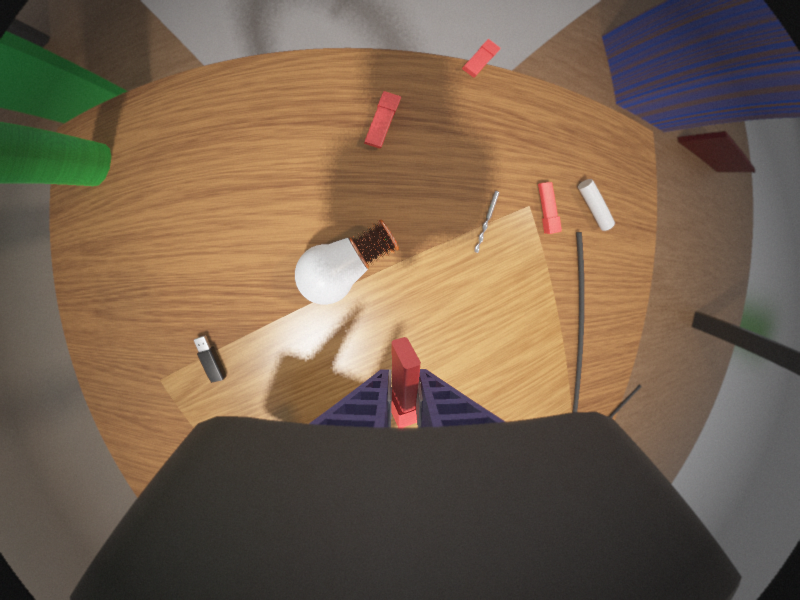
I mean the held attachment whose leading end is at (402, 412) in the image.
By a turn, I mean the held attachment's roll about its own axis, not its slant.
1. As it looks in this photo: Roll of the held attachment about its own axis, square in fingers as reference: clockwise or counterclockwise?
counterclockwise
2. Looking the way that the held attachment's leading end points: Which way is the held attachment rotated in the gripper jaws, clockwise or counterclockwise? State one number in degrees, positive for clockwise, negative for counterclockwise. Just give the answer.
-21
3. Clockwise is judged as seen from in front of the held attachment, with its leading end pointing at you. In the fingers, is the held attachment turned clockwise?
yes
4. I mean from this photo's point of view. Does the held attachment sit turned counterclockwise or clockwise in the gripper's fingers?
counterclockwise
